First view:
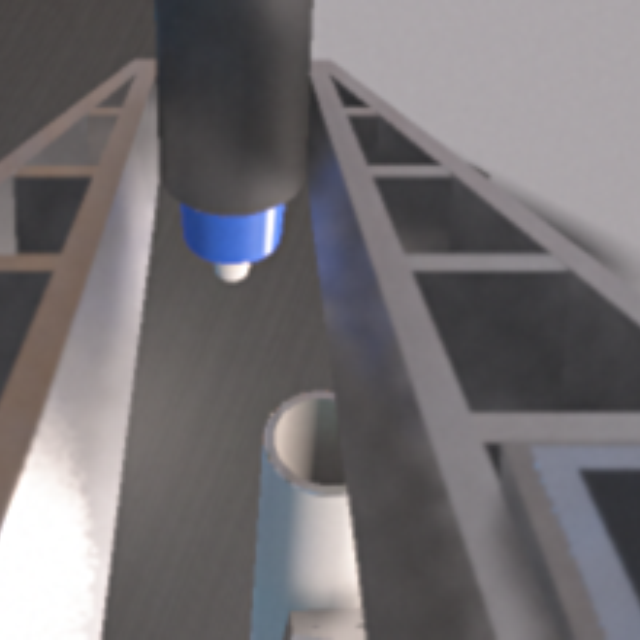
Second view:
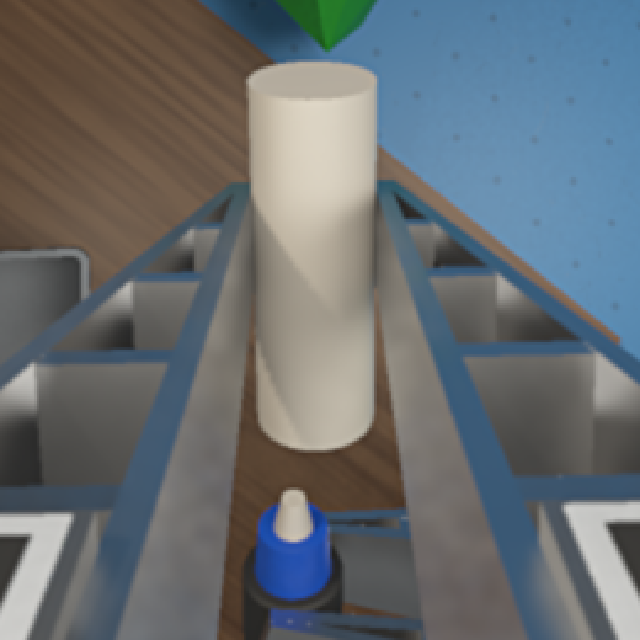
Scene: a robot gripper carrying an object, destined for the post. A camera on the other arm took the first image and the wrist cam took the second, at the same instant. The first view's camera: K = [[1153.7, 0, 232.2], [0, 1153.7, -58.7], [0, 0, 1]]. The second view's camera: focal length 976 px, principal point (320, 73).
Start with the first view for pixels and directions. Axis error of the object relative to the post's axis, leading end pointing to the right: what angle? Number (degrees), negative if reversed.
1.4
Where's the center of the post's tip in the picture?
(231, 269)
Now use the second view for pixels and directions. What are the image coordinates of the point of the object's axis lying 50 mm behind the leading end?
(312, 95)
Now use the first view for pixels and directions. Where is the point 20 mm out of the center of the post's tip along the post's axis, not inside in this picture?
(229, 386)
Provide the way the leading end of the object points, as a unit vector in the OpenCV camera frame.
[0.03, -0.89, -0.45]
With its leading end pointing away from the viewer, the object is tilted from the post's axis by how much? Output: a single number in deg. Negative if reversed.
-1.0
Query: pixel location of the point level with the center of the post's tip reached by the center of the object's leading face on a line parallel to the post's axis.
(336, 284)
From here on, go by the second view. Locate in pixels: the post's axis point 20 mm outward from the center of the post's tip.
(294, 399)
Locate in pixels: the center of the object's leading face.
(315, 414)
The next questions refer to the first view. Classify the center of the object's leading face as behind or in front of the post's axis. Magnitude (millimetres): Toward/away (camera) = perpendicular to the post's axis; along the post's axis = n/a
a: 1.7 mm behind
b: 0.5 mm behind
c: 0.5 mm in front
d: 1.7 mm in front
d
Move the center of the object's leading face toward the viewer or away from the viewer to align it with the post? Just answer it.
Away
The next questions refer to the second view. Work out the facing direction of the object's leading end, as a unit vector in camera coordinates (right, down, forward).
[0.01, 0.96, 0.29]
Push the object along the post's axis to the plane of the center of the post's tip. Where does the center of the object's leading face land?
(313, 558)
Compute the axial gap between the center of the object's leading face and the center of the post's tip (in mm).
27.1 mm
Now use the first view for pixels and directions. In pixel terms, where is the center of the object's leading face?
(327, 440)
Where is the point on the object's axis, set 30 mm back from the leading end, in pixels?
(312, 584)
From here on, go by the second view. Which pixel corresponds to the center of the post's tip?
(293, 498)
